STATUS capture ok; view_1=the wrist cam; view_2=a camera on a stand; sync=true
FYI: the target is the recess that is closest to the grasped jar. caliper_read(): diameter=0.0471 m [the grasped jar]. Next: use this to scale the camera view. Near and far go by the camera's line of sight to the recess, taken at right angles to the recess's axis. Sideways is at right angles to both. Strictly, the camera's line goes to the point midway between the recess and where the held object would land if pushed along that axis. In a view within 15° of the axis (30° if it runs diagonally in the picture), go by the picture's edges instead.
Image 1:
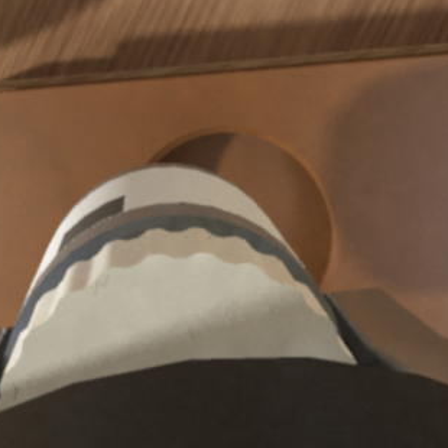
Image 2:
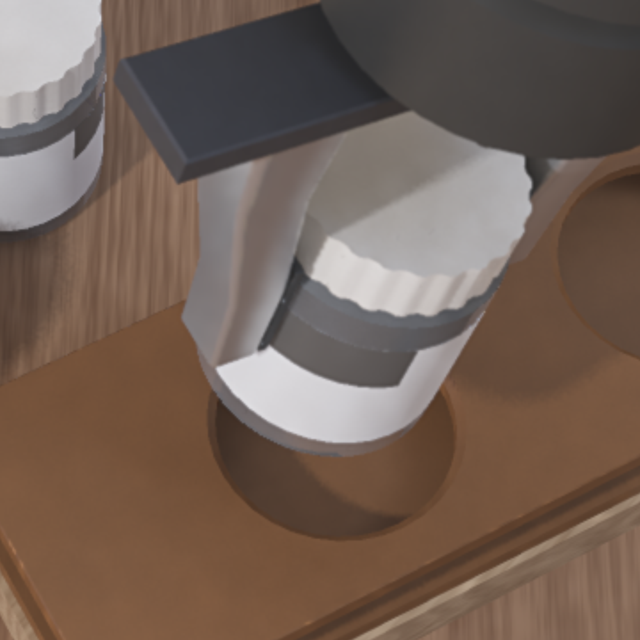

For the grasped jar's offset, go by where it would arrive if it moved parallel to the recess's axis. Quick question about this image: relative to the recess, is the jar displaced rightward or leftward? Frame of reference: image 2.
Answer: It's displaced leftward.
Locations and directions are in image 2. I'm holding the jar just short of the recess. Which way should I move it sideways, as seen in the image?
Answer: Right.
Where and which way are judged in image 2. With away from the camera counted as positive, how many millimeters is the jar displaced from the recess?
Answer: -5.2 mm
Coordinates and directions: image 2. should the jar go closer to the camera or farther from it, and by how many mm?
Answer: farther from the camera, 5.2 mm
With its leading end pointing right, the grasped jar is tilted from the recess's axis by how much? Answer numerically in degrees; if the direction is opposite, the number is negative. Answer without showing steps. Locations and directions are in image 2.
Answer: -10.0
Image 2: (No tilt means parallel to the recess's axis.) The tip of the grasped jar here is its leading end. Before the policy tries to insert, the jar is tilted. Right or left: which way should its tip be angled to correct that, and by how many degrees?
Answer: Right, 10.0 degrees
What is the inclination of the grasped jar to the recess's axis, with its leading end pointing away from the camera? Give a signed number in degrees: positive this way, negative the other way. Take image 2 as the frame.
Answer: -7.6
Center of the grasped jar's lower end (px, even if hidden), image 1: (165, 282)
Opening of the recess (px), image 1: (228, 235)
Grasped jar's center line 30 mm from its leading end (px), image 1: (172, 344)
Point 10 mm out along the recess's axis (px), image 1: (224, 247)
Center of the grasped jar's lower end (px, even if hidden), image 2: (312, 354)
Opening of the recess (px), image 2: (336, 421)
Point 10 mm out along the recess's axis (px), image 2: (341, 399)
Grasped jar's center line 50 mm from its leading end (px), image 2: (392, 202)
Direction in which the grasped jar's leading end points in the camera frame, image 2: [-0.23, 0.55, 0.80]
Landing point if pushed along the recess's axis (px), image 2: (297, 437)
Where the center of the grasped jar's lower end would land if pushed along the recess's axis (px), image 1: (192, 235)
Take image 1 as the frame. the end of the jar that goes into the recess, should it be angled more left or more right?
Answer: right
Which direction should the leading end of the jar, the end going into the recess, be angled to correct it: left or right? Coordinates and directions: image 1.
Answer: right
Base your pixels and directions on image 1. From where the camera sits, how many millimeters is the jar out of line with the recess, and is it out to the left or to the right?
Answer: 7.9 mm, to the left
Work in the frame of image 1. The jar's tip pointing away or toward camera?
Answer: away
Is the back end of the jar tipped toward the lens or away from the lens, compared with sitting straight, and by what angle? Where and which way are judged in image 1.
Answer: Toward the lens, 5.8°
